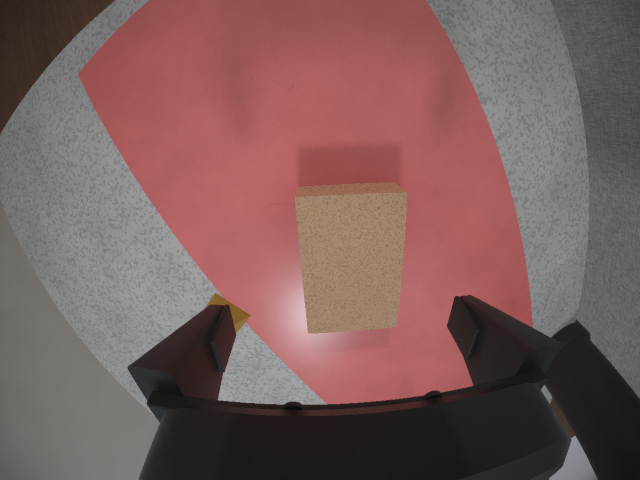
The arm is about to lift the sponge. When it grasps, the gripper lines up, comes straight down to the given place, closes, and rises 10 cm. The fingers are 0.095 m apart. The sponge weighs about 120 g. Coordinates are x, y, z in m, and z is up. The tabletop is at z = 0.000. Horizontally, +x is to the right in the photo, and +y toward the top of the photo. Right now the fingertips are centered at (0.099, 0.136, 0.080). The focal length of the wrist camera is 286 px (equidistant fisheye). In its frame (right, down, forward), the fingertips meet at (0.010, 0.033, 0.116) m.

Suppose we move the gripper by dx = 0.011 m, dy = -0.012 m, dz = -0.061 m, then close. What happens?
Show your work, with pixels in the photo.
Open fingertips: (277, 273) and (425, 268)
Their height above the table: 0.019 m
Way in: clear.
The fingers overlap it by 0.007 m from their tips.
Width at the pads: 0.061 m
Once gripped, the pads press on it head-on.
Weight: about 120 g
Center of mass: (350, 261), 0.004 m horizontally from the middle of where it's gripped
The pads can hold that.
Answer: It's held firmly, and lifts cleanly.
